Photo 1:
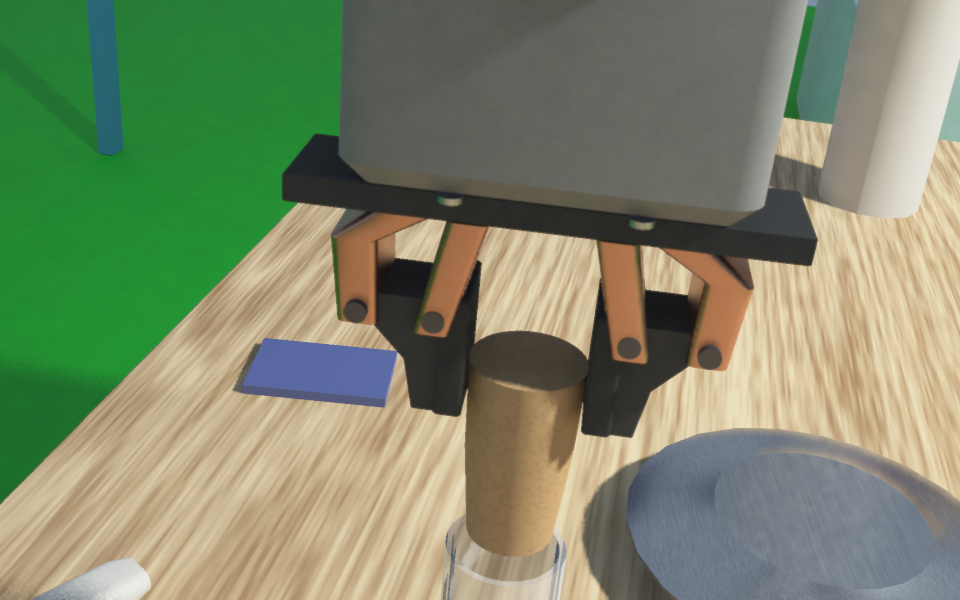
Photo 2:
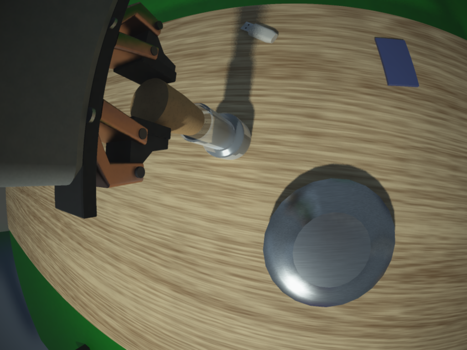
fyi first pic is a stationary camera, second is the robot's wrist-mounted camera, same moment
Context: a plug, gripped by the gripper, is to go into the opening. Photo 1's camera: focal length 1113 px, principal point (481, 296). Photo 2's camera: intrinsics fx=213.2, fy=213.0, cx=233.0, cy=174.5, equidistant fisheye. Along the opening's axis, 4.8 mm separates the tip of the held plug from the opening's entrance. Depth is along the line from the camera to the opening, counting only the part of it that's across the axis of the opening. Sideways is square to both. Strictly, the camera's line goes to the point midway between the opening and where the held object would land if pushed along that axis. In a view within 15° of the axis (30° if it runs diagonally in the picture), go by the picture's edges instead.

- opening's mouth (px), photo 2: (194, 122)
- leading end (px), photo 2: (191, 120)
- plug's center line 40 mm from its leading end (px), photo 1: (527, 372)
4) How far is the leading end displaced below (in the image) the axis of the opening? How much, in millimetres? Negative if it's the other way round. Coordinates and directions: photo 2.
0.3
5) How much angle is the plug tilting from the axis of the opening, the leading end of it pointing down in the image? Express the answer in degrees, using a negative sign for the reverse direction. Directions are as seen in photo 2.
0
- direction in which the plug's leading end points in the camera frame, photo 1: [-0.08, 0.89, 0.45]
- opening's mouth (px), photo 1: (506, 544)
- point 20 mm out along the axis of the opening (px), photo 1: (514, 471)
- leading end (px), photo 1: (509, 527)
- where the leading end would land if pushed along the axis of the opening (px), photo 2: (194, 122)
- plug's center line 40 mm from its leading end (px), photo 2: (151, 103)
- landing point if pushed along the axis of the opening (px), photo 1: (507, 545)
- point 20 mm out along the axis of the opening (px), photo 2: (178, 114)
